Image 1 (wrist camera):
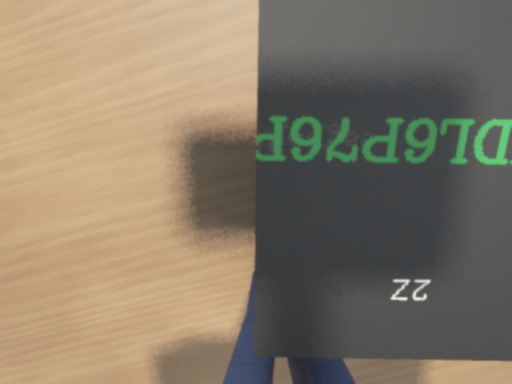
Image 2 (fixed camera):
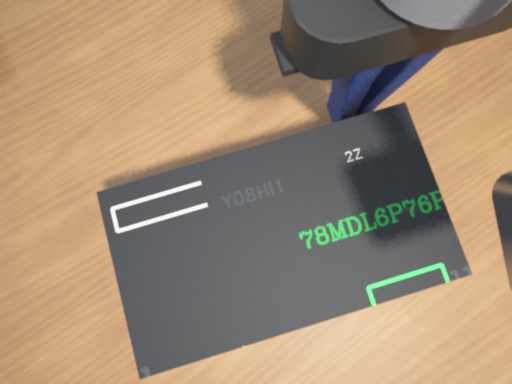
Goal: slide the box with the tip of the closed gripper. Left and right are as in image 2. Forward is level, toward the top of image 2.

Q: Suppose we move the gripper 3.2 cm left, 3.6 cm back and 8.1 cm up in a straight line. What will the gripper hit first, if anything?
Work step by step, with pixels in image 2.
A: Path of the gripper's tip: [345, 113] to [321, 120]
Height above the table: 1.2 cm to 9.3 cm
After 4.6 cm, a finger hits the box at [351, 130].
Answer: The box
